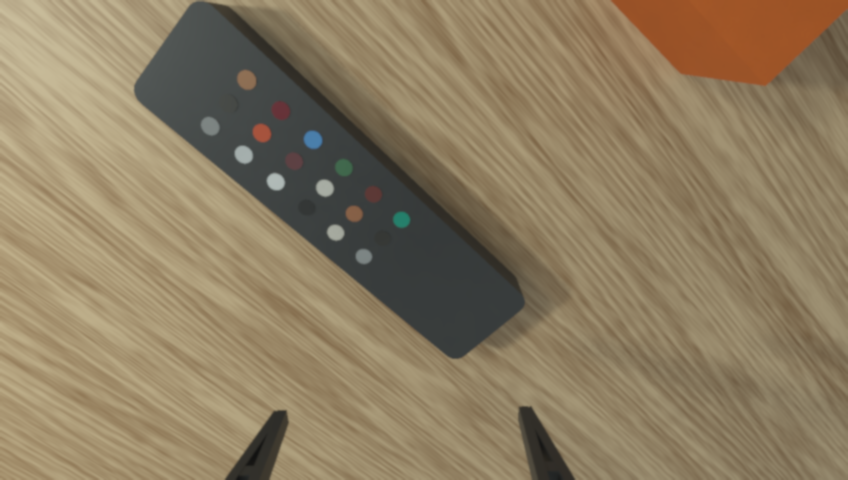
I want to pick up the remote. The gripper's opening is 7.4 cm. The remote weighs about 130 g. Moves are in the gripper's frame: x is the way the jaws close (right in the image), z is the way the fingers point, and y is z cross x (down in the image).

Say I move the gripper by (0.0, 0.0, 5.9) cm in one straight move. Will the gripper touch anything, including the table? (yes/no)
no
